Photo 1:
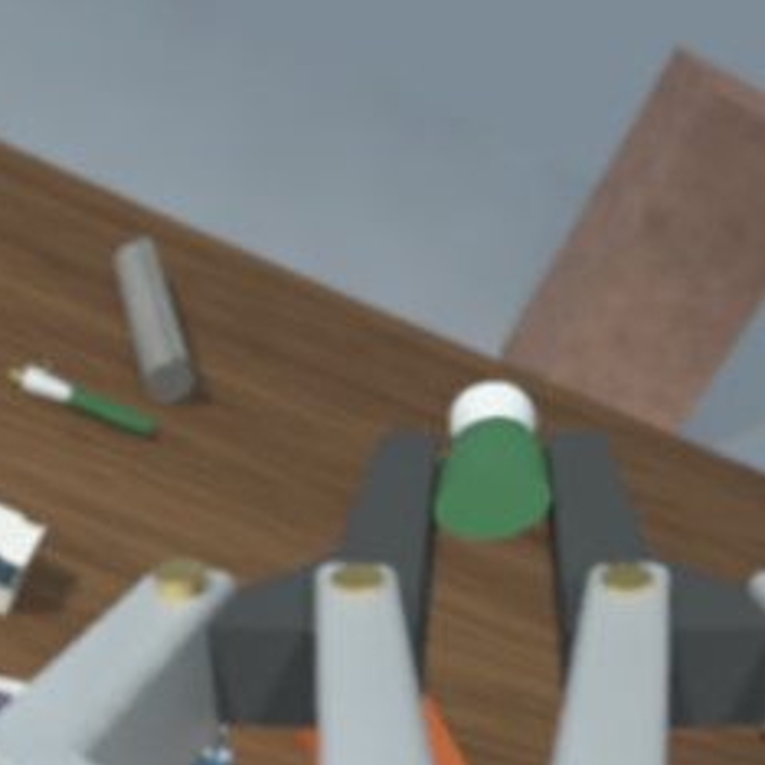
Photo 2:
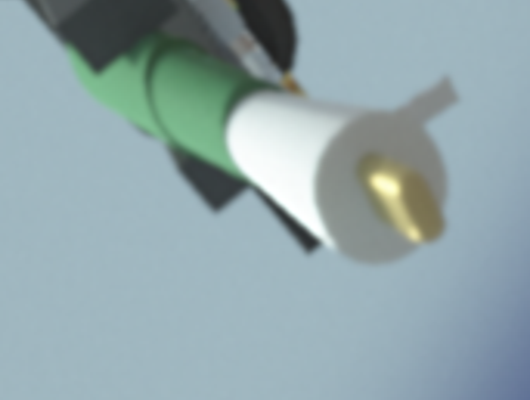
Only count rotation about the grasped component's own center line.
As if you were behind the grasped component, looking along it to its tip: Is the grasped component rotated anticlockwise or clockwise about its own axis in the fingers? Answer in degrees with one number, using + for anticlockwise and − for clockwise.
11
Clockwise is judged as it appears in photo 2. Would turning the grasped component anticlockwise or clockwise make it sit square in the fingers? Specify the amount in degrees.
11° anticlockwise
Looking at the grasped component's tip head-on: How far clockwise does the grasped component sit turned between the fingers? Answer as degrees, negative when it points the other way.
11
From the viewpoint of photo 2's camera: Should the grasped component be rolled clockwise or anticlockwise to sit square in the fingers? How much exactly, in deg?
11° anticlockwise
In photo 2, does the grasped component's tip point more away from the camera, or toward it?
Toward
